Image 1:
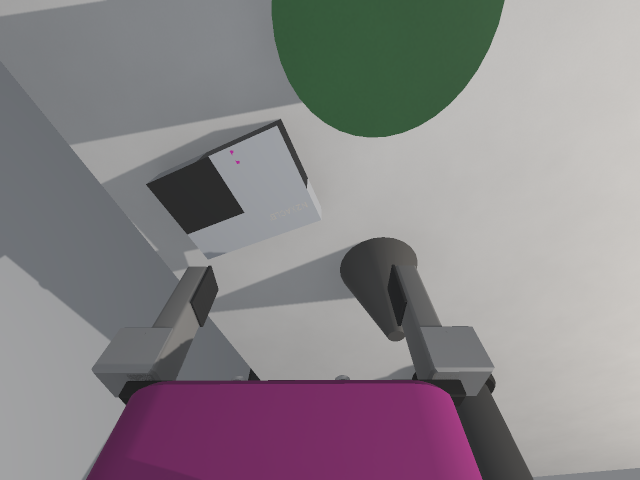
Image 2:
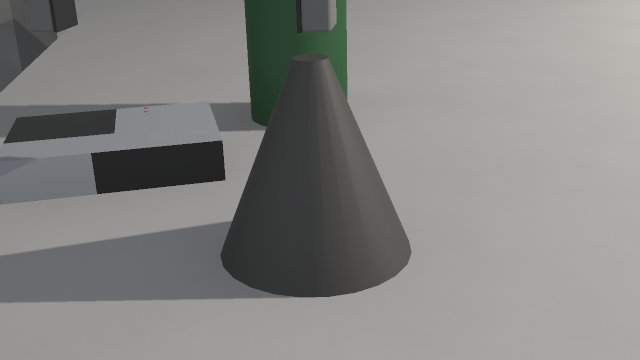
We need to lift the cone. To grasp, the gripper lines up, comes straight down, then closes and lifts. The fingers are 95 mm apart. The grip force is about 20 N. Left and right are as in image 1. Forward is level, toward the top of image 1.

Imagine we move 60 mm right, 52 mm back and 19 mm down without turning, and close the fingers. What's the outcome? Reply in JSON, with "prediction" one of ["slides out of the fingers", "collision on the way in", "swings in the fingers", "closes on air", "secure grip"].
{"prediction": "secure grip"}

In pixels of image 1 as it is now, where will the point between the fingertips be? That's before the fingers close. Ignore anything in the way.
[390, 312]

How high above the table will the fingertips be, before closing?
48 mm

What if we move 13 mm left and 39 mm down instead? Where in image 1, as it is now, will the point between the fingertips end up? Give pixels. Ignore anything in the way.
[285, 237]

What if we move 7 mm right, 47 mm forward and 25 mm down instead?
[314, 177]

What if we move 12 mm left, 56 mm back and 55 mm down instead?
[293, 282]

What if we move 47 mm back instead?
[305, 330]

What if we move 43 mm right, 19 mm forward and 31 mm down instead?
[375, 218]

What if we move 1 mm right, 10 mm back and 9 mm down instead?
[305, 278]
